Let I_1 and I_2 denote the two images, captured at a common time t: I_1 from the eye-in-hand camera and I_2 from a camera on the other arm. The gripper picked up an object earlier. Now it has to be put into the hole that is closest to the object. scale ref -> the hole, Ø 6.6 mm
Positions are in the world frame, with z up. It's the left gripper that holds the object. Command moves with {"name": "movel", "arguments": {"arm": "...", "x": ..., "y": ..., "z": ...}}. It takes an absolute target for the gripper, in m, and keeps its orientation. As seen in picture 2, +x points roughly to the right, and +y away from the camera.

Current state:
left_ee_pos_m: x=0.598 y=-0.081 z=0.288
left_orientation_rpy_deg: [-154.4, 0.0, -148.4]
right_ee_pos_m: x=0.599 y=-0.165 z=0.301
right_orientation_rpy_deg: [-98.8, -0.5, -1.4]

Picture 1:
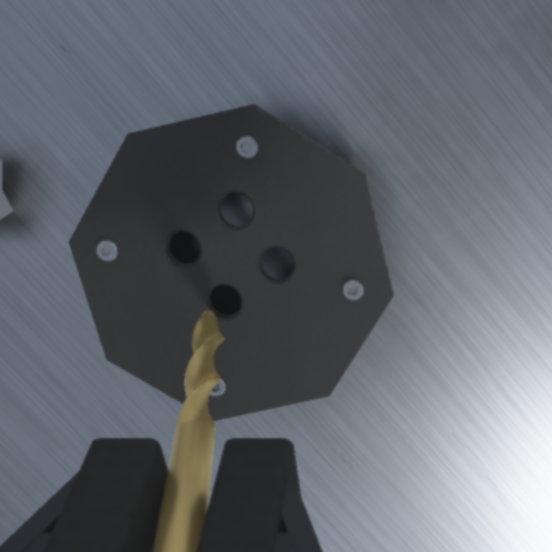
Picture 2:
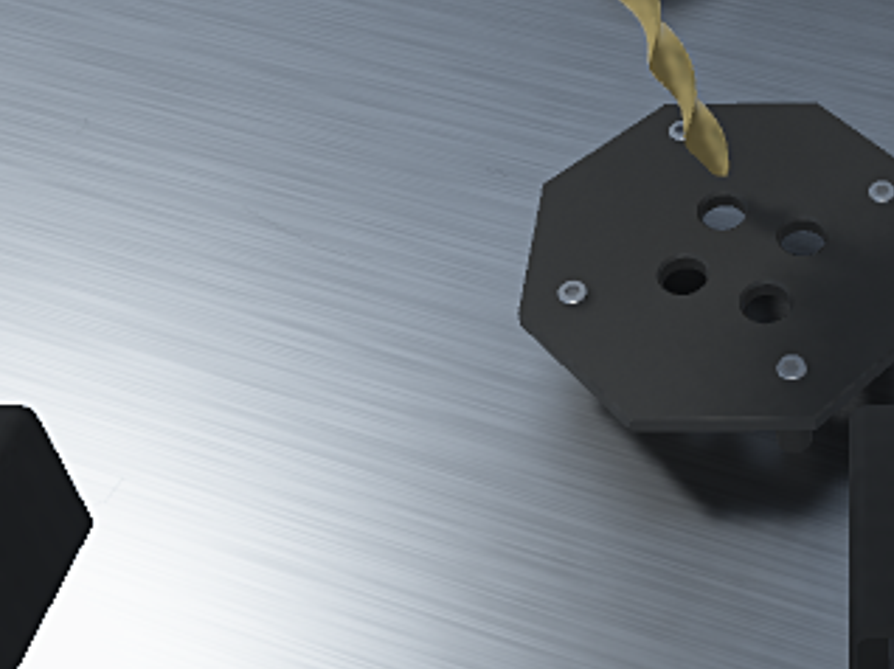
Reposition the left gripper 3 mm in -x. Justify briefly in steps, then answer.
Now at x=0.598 y=-0.081 z=0.288
Move by x=-0.003 y=0.000 z=0.000
x: 0.598 - 0.003 = 0.595
y: -0.081 + 0.000 = -0.081
z: 0.288 + 0.000 = 0.288
=> {"name": "movel", "arguments": {"arm": "left", "x": 0.595, "y": -0.081, "z": 0.288}}
